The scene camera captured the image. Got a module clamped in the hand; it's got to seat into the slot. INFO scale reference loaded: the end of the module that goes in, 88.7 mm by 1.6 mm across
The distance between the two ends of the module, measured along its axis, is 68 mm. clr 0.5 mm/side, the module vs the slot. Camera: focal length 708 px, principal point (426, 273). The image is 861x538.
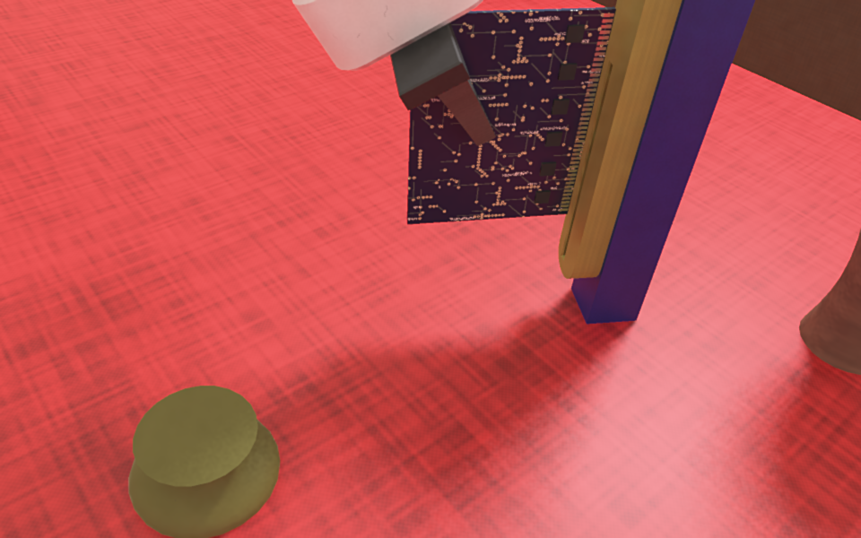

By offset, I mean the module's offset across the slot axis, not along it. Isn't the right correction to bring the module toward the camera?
No

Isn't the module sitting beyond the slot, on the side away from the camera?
No

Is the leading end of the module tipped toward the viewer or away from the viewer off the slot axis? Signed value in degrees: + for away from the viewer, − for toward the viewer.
-1.1

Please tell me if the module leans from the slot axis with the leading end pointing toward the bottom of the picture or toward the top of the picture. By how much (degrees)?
1.2° up

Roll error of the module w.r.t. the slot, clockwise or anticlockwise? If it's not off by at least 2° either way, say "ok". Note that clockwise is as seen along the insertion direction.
Clockwise

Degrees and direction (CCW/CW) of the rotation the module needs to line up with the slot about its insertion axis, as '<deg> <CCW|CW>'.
3.1 CCW
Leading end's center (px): (588, 122)
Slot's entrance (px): (584, 171)
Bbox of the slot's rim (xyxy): [562, 65, 611, 257]
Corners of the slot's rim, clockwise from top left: (608, 65), (611, 69), (563, 257), (562, 253)
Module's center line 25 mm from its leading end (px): (523, 125)
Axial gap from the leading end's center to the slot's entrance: 2.6 mm
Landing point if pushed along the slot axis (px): (595, 122)
